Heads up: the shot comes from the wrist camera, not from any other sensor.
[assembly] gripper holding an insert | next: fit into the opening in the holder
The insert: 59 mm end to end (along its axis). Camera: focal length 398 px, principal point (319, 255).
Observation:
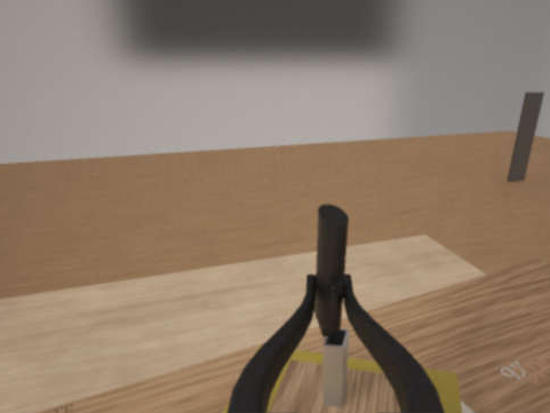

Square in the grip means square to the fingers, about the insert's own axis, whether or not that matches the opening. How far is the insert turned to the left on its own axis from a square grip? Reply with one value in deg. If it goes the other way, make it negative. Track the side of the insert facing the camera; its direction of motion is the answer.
-12
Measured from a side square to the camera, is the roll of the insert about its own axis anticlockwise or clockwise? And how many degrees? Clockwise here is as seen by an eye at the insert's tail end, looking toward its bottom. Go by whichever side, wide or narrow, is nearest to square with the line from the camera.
15 degrees anticlockwise
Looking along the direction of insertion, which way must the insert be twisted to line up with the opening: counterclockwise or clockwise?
clockwise
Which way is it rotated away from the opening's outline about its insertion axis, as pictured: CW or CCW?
CCW
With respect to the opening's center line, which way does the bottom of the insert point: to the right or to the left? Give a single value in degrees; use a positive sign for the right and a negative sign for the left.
-2
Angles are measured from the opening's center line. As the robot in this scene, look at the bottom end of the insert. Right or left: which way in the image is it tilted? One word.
left
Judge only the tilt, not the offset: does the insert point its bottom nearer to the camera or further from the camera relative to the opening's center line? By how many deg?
1 degree further
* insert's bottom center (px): (326, 329)
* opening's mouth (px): (336, 337)
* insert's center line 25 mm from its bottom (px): (329, 284)
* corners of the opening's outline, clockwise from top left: (330, 328), (346, 330), (342, 346), (325, 343)
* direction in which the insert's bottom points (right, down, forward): [-0.03, 0.89, 0.45]
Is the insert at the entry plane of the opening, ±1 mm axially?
no
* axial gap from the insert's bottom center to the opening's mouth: 3.4 mm
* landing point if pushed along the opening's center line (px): (326, 334)
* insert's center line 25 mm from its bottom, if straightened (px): (327, 283)
